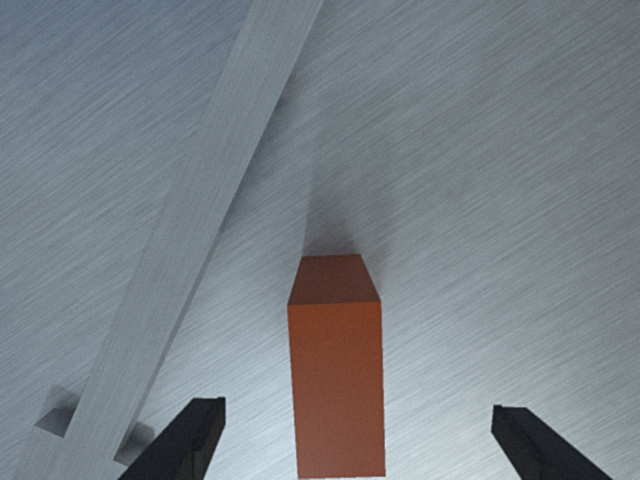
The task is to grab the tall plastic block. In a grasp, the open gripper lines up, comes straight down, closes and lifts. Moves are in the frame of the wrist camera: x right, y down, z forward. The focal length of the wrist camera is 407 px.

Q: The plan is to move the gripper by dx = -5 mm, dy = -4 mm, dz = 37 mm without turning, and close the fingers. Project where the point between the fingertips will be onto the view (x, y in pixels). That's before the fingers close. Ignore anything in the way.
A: (335, 357)

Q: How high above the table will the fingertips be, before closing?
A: 52 mm

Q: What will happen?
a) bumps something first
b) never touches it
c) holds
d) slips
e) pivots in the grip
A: c

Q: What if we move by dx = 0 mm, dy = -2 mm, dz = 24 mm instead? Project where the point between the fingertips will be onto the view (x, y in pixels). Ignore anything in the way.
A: (351, 375)

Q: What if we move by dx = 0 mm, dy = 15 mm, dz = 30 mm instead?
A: (349, 420)

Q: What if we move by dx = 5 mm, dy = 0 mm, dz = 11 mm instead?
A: (371, 397)

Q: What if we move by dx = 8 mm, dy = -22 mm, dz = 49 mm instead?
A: (366, 301)

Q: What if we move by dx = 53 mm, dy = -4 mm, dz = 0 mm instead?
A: (561, 396)

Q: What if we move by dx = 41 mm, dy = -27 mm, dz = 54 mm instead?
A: (450, 286)
